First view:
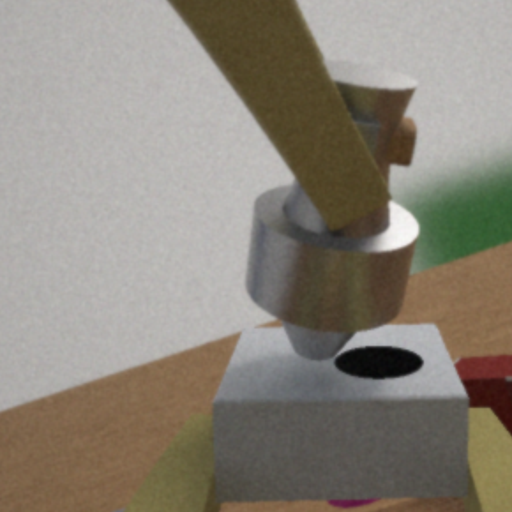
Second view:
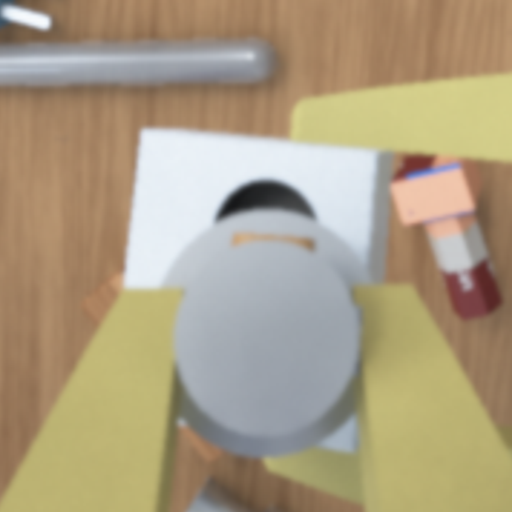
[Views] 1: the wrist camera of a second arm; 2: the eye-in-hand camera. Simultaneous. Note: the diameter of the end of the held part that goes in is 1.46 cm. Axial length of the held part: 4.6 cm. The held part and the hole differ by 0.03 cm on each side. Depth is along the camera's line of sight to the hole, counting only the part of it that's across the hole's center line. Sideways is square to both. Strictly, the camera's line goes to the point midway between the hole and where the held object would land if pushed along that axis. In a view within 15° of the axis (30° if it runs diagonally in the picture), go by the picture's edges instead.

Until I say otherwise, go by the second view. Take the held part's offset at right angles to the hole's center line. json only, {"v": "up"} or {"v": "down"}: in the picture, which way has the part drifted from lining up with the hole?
{"v": "down"}

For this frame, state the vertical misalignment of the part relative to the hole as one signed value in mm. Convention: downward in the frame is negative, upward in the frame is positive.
-10.2 mm

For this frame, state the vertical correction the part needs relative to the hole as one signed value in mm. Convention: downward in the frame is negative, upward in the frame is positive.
+10.2 mm

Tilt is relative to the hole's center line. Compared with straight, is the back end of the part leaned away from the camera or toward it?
Toward the camera

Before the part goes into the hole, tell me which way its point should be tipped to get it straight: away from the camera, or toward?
Toward

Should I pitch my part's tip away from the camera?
No.
